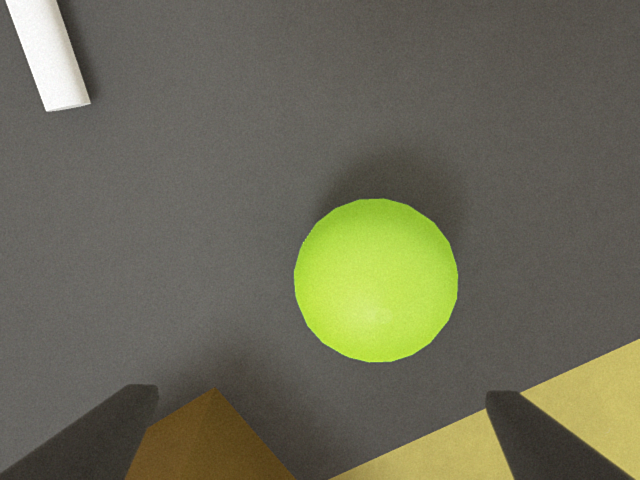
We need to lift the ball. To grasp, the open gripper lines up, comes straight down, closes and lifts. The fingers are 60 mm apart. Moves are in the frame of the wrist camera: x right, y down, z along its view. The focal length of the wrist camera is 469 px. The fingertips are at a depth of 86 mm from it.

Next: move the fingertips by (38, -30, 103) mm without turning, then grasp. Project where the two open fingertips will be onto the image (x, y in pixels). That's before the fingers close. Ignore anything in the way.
(340, 235) and (490, 237)

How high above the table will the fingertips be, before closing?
39 mm

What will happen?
A finger hits the ball on the way in.
